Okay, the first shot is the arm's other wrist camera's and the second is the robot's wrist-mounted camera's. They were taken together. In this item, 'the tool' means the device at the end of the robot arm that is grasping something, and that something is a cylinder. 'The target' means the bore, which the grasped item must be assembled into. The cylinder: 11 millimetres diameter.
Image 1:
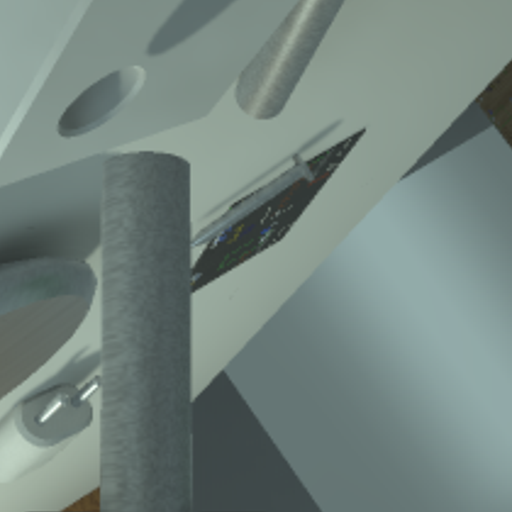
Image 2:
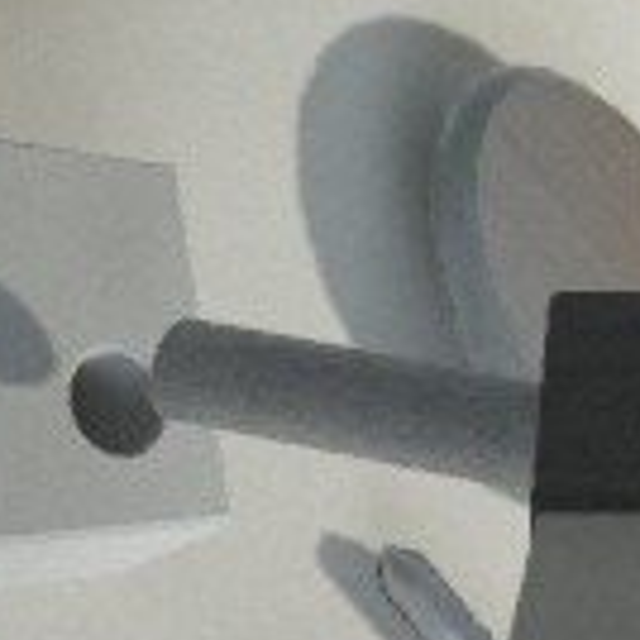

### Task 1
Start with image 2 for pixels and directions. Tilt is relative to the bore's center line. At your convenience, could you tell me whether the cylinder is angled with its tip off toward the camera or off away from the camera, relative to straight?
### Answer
Toward
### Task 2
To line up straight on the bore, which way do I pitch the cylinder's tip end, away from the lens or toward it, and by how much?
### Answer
Away from the lens, 8°
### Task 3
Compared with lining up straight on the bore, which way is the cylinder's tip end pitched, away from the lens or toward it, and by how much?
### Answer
Toward the lens, 8°
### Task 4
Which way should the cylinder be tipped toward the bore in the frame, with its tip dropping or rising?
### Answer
dropping
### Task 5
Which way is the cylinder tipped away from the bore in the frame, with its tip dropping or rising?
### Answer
rising
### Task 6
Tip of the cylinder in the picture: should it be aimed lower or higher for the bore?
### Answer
lower
